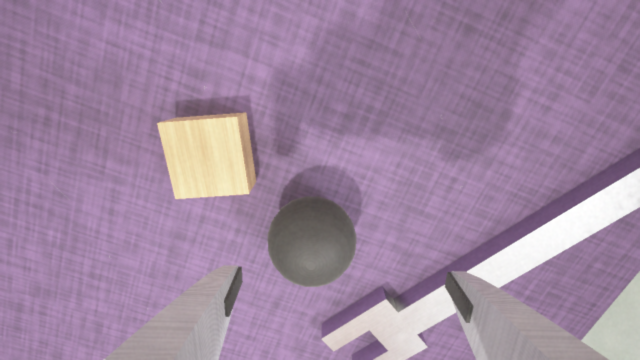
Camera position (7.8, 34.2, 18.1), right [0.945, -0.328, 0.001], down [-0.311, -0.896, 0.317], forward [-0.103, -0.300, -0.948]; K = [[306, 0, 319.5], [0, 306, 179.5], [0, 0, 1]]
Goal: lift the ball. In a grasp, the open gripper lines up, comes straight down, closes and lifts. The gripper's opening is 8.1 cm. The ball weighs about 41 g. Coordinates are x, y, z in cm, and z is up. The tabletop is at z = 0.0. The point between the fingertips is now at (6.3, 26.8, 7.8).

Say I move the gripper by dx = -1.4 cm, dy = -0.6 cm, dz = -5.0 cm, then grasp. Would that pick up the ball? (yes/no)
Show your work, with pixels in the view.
Open fingertips: (244, 234) and (388, 238)
Their height above the table: 2.7 cm
Way in: clear.
The fingers overlap it by 2.3 cm from their tips.
Width at the pads: 4.9 cm
Once gripped, the pads press on it about 10° from head-on.
Weight: about 41 g
Center of mass: (312, 240), 0.4 cm horizontally from the middle of where it's gripped
The pads can hold that.
Answer: yes
